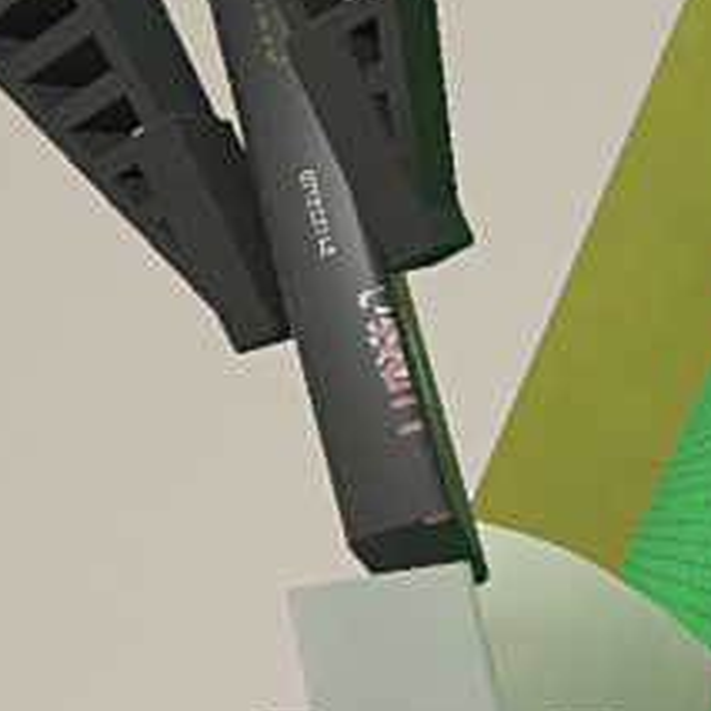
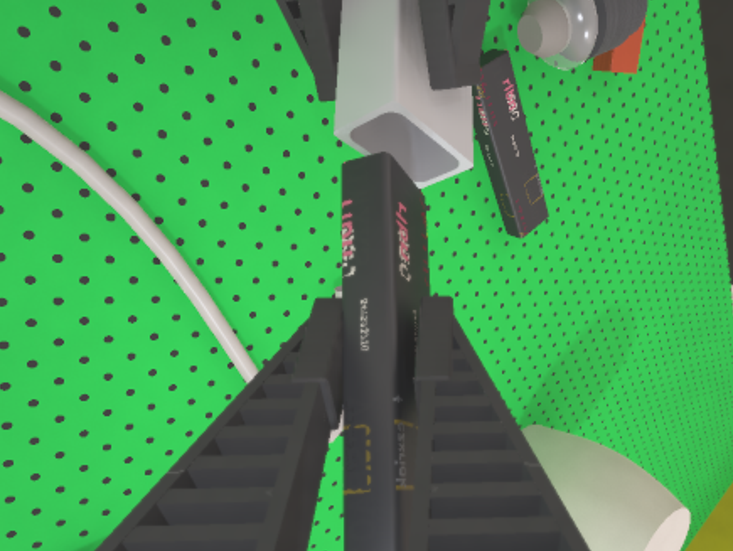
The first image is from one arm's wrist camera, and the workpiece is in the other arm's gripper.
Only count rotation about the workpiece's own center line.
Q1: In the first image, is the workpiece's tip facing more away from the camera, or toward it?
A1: toward
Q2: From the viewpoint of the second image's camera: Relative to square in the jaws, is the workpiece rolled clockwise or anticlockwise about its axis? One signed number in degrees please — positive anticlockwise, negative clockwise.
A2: 18
